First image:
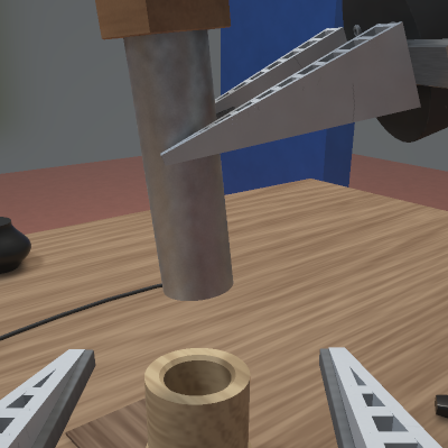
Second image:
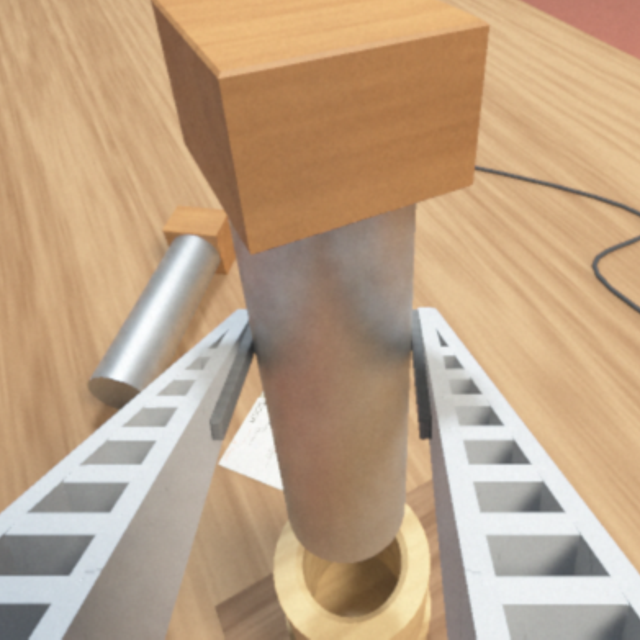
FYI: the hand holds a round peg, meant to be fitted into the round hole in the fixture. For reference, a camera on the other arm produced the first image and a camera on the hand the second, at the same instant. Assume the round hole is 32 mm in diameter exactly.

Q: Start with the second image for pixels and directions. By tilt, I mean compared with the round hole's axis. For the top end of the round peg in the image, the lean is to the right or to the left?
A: right
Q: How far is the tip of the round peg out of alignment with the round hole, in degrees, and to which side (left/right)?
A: 2 degrees, left
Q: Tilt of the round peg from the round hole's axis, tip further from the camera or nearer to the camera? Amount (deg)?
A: 6° nearer
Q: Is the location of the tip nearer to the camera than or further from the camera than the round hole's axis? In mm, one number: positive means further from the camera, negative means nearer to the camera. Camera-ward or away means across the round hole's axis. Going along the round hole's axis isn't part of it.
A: -1.2
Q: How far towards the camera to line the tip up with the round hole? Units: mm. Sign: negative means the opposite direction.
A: -1.2
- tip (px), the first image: [198, 285]
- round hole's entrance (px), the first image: [197, 373]
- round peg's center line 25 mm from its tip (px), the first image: [191, 231]
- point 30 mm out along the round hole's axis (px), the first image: [196, 316]
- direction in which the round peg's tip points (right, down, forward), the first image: [0.09, 0.91, 0.41]
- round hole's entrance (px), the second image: [351, 558]
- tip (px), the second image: [346, 502]
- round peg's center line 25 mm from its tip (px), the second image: [342, 447]
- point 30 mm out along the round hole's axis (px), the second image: [346, 520]
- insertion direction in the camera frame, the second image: [0.03, 0.72, 0.69]
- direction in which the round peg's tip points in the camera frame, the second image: [0.02, 0.79, 0.61]
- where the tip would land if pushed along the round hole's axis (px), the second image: [354, 561]
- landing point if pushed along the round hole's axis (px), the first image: [199, 372]
